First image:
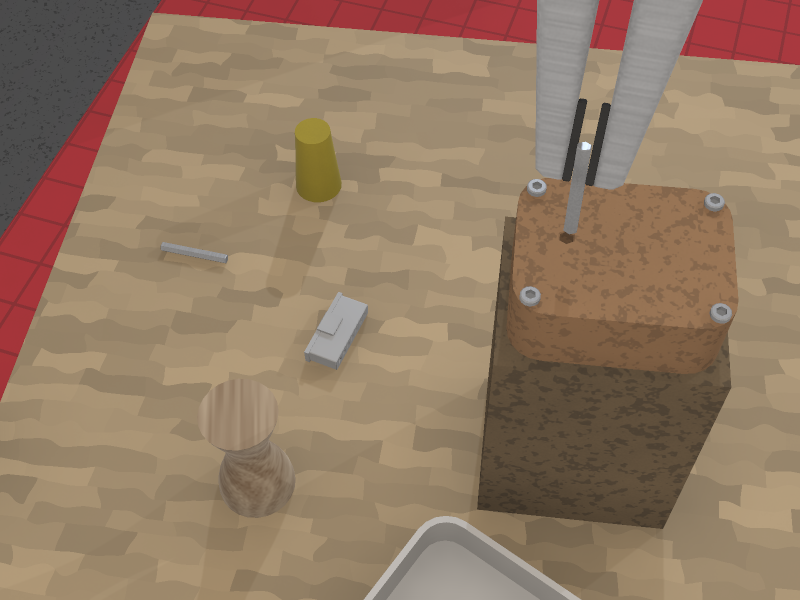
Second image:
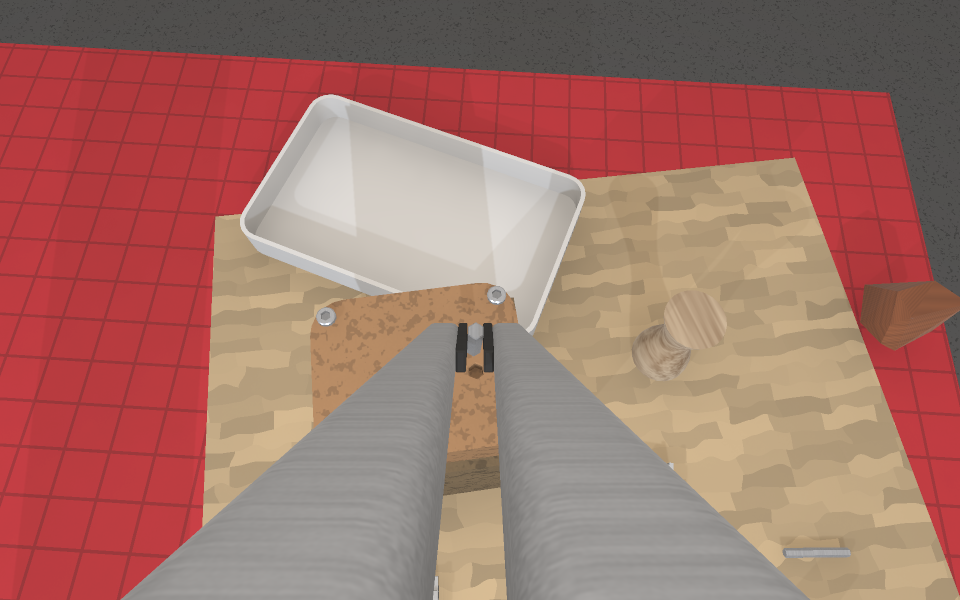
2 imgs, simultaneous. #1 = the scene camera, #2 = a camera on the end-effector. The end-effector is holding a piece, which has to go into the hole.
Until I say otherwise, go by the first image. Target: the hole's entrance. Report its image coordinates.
(566, 237)
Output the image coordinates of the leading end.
(570, 229)
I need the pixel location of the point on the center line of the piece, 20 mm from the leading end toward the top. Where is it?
(579, 178)
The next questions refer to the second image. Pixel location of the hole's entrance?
(476, 370)
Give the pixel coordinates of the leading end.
(473, 349)
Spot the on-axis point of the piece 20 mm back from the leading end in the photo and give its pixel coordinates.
(474, 338)
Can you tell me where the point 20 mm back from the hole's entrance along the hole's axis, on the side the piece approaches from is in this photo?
(476, 352)
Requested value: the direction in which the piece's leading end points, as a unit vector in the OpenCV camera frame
[-0.03, 0.22, 0.97]
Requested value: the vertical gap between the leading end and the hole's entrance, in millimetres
8.9
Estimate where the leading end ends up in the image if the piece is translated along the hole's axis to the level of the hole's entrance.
(473, 357)
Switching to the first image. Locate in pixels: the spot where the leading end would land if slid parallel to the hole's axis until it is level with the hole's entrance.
(566, 248)
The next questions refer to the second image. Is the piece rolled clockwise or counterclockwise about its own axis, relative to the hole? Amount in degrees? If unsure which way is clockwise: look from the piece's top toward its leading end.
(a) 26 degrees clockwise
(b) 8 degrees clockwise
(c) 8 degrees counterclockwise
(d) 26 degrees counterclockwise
b
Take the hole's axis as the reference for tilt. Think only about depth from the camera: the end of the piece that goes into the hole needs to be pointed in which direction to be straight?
Toward the camera
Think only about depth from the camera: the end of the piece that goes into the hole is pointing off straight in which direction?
Away from the camera
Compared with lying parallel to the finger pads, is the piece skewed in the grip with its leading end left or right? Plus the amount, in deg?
2 degrees left
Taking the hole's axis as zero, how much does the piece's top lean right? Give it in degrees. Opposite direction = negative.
1
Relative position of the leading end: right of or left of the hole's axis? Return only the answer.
left
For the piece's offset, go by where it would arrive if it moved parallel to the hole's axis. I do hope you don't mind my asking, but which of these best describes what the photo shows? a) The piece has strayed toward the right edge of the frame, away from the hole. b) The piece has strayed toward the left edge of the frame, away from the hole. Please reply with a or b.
b
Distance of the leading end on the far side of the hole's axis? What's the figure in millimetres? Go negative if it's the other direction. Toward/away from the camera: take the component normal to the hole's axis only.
4.2
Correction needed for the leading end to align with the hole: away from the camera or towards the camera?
towards
